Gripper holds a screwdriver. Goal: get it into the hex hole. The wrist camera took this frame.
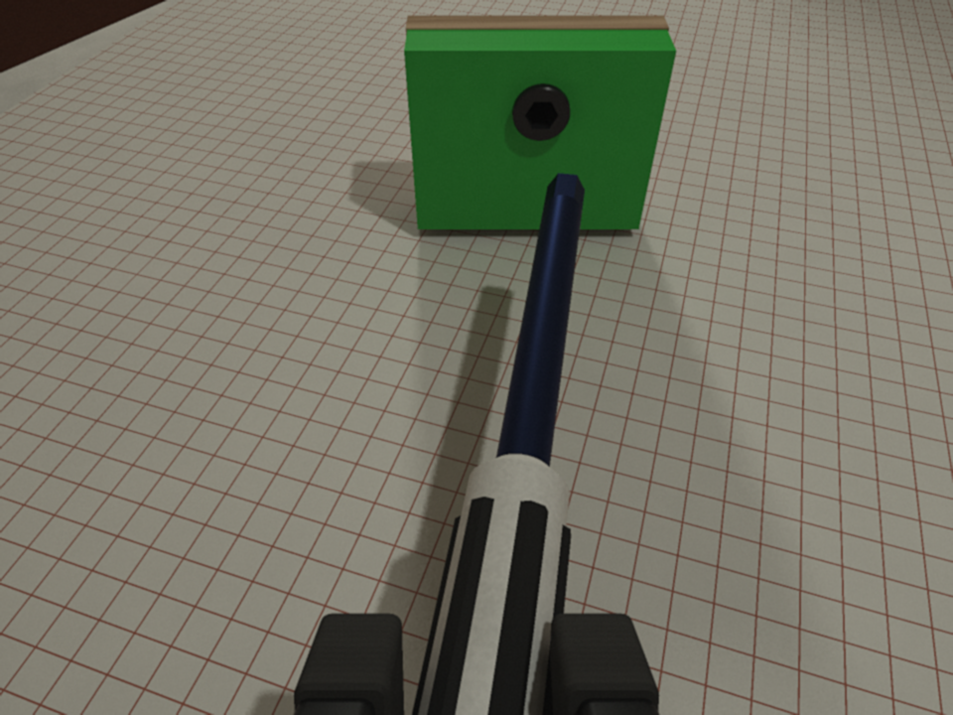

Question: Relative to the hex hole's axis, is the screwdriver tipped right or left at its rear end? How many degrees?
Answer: Left, 10 degrees
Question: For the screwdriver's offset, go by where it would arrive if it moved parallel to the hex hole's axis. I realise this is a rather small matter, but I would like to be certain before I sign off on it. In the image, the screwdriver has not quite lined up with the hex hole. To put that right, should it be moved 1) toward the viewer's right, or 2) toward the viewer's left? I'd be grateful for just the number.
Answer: 2
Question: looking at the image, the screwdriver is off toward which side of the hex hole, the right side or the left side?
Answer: the right side
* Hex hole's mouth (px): (541, 115)
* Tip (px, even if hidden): (566, 186)
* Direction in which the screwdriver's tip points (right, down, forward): [0.17, -0.73, 0.66]
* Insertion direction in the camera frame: [0.00, -0.74, 0.68]
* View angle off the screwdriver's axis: 34 degrees
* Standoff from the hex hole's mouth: 34 mm
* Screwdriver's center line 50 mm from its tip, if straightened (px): (589, 337)
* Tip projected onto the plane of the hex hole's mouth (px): (555, 114)
